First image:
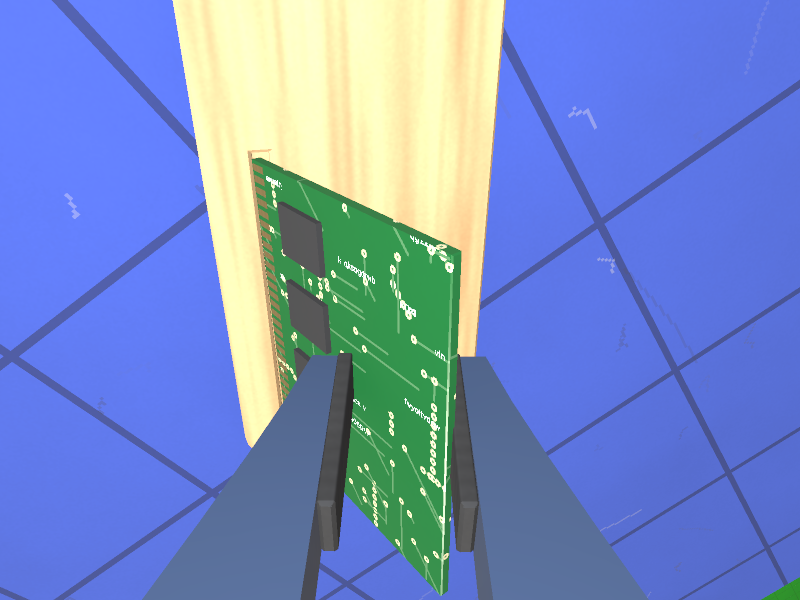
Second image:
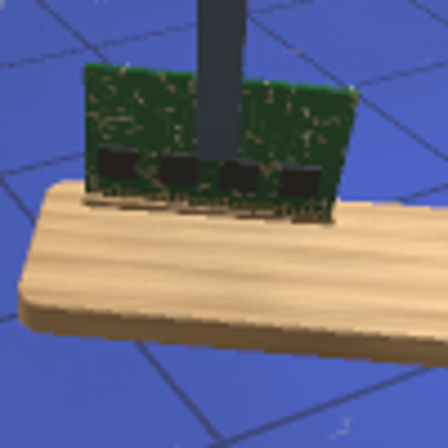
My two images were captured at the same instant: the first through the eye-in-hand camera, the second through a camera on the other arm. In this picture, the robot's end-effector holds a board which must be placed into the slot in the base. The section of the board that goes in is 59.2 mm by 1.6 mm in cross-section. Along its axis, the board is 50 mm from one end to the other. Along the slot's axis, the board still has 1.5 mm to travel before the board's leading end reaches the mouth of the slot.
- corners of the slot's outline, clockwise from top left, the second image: [82, 198], [333, 217], [333, 224], [81, 205]
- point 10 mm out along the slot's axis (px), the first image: [281, 333]
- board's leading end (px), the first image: [274, 309]
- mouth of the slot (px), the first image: [277, 305]

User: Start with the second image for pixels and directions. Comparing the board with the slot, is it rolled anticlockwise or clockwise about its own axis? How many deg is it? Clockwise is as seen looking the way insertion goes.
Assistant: 0°
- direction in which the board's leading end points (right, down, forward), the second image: [-0.02, 0.64, 0.77]

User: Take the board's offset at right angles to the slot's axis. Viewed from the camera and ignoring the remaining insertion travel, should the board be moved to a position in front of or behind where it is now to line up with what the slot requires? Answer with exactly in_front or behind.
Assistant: in_front

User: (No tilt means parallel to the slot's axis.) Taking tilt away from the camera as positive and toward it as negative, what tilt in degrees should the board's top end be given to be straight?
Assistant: +25°
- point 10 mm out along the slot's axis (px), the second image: [208, 175]
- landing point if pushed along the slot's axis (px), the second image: [207, 210]
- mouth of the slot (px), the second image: [206, 211]
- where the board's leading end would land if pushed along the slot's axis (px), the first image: [274, 305]
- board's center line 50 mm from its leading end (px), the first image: [448, 451]
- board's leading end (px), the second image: [207, 204]

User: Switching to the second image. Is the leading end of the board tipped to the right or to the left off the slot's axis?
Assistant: left

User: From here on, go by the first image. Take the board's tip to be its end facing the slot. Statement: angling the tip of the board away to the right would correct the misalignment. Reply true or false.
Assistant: true

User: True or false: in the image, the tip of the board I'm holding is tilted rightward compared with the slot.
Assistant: False

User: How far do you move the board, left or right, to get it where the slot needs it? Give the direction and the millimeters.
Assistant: 0.7 mm right

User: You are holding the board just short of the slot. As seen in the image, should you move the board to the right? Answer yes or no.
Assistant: Yes
